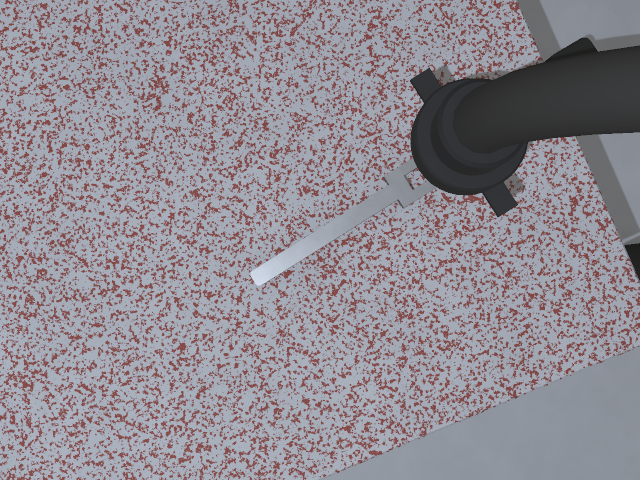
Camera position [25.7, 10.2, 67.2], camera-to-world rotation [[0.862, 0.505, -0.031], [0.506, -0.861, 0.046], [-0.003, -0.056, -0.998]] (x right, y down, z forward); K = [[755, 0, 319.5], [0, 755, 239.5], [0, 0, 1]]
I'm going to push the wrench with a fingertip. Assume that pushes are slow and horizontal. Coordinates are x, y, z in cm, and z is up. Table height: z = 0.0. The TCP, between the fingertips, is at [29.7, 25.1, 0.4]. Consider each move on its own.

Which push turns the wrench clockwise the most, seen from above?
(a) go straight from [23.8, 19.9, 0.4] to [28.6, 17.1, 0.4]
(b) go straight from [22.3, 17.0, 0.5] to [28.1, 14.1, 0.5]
(a)

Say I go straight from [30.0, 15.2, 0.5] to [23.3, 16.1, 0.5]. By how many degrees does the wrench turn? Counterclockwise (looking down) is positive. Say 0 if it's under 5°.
0

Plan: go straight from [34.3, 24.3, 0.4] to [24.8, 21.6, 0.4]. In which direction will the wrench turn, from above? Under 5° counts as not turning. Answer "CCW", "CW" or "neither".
CCW

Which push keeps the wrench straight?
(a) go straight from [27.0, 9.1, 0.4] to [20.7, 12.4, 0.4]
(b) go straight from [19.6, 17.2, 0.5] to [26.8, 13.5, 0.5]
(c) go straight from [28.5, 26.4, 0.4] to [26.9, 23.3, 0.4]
(c)

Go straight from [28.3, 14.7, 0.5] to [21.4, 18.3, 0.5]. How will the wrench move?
It slides, and turns counterclockwise by about 20° (seen from above).

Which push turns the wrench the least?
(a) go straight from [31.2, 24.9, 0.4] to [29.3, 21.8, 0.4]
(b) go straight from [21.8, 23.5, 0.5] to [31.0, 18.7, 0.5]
(a)

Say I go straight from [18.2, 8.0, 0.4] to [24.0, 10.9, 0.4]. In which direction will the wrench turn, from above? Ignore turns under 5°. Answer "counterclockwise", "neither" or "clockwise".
counterclockwise

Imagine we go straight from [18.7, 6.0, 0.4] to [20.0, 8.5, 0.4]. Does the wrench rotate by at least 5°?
No.

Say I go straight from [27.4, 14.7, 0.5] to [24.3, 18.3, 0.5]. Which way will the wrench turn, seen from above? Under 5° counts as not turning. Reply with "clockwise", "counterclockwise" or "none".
counterclockwise
